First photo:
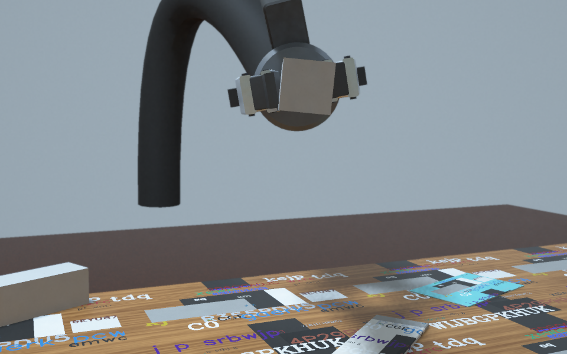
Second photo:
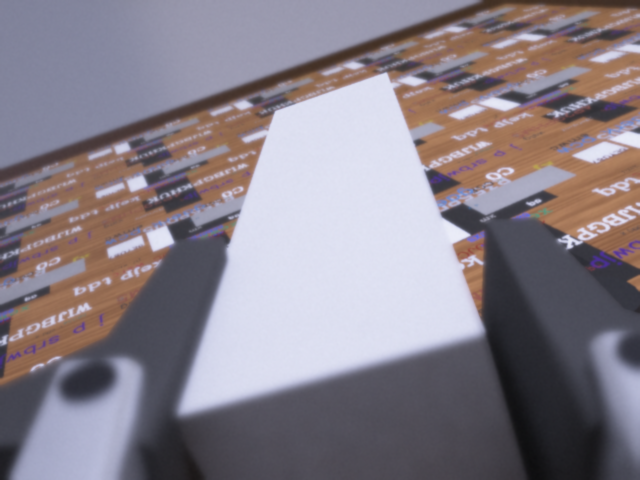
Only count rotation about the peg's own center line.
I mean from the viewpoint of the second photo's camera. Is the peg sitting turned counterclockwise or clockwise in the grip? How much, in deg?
15° counterclockwise

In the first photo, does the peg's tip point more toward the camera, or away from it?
toward
